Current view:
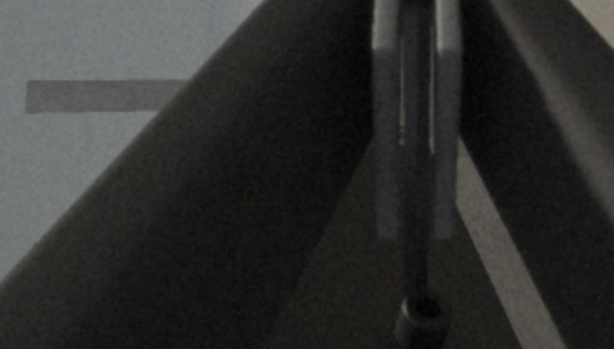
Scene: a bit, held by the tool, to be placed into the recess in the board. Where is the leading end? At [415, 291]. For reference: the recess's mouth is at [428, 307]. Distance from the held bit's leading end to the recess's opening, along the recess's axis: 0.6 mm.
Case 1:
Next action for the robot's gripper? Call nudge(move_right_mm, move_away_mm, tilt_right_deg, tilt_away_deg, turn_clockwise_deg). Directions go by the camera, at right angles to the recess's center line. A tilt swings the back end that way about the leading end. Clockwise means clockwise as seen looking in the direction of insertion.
nudge(2.6, -1.8, 10, 9, -17)
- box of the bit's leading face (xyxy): [403, 281, 427, 302]
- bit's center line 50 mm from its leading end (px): [417, 42]
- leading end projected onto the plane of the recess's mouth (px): [414, 294]
